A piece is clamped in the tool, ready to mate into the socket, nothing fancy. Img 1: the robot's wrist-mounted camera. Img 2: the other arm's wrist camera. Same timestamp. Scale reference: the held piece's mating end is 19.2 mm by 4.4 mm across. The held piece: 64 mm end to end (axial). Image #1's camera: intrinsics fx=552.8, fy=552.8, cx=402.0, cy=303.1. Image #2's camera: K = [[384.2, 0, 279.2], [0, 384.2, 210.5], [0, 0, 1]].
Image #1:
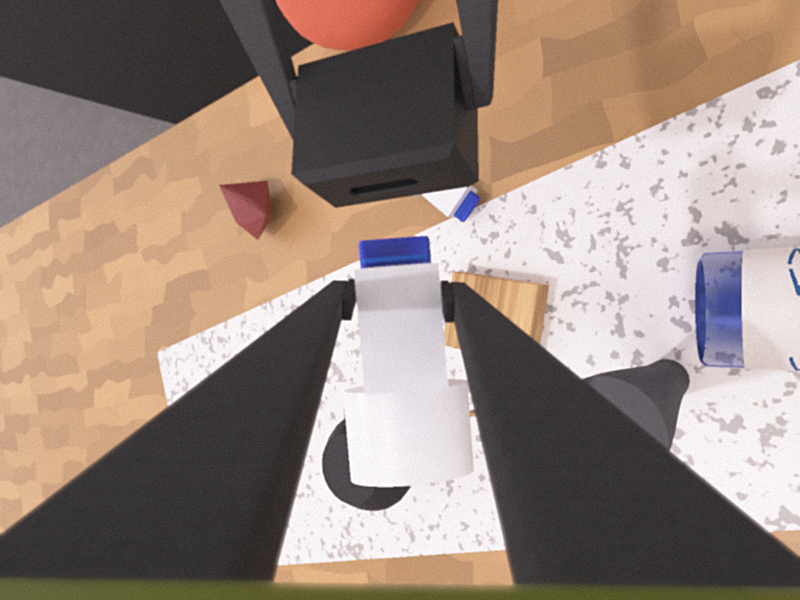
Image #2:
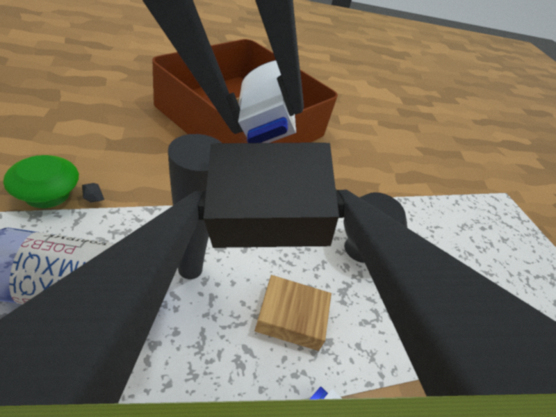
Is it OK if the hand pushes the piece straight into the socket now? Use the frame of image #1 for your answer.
No. Tilt the piece's tail end 6° left and 16° closer to the camera, pivoting on its tip. Turn it 23° counterclockwise, as seen from its tail end. Move the piece 3.2 mm left. Then push it straight in.
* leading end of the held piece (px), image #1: (393, 238)
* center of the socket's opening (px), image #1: (383, 187)
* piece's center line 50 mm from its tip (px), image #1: (408, 422)
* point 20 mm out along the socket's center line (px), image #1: (381, 258)
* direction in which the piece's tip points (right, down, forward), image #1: [-0.08, -1.00, -0.05]
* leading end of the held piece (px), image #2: (267, 136)
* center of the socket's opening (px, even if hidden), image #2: (273, 158)
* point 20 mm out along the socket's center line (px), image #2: (273, 123)
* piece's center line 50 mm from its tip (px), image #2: (268, 87)
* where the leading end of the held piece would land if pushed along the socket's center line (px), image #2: (267, 161)
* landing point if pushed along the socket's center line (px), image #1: (394, 188)
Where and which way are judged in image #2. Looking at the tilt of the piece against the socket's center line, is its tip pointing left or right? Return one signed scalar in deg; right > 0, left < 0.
-1
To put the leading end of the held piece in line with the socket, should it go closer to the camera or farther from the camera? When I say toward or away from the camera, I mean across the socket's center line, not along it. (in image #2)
closer
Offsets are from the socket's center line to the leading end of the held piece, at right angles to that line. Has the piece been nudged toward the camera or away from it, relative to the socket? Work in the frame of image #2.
Away from it
